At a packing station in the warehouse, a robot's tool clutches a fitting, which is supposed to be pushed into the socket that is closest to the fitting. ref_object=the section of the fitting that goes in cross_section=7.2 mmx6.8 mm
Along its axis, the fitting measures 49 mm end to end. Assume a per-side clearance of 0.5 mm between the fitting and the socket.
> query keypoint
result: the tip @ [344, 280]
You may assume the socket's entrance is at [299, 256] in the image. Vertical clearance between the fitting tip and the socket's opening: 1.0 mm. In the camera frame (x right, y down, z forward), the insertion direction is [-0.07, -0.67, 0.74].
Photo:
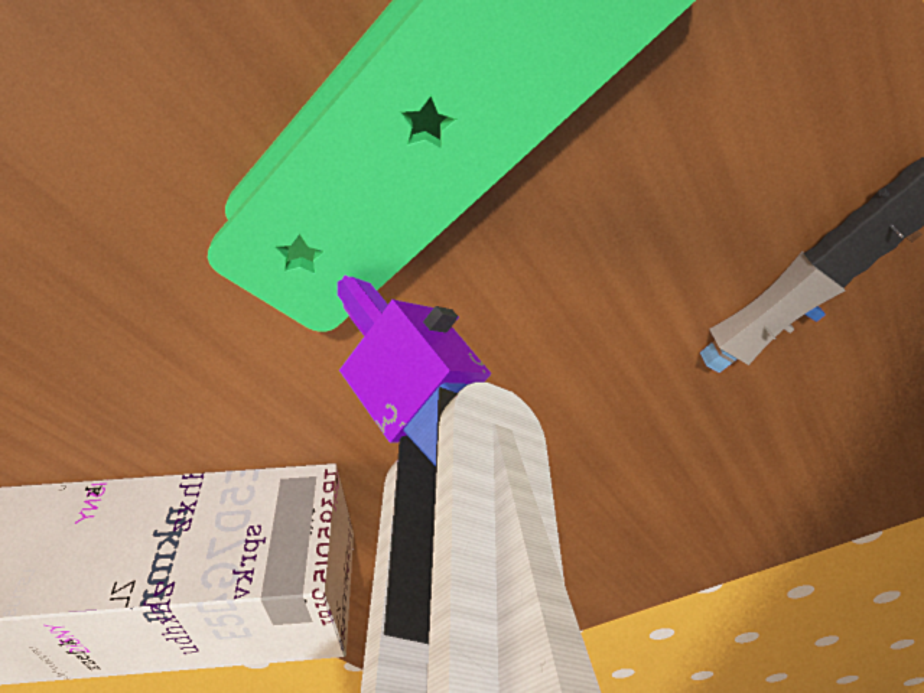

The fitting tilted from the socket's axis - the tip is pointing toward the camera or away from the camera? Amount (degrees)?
toward, 4 degrees
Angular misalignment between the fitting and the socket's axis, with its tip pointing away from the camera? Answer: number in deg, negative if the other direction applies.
-4
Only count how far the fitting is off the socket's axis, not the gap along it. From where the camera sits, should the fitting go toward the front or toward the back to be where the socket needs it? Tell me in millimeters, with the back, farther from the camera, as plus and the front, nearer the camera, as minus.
-3.3 mm
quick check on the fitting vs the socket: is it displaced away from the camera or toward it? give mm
away from the camera, 3.3 mm
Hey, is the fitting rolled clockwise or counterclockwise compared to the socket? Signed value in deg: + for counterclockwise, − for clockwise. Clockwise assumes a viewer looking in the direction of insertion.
3
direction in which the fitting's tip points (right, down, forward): [-0.57, -0.69, 0.45]
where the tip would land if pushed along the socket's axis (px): [344, 277]
